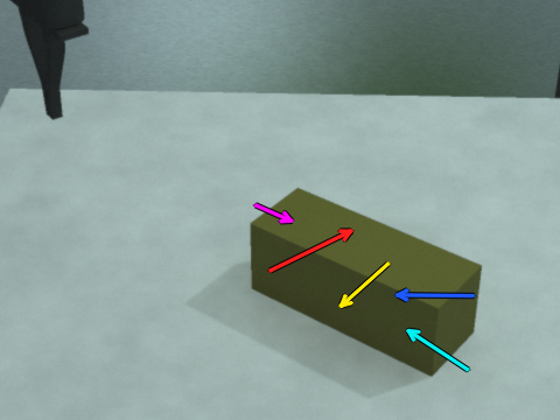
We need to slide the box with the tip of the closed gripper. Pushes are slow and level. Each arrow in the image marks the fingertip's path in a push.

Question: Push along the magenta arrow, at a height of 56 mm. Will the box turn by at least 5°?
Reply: No
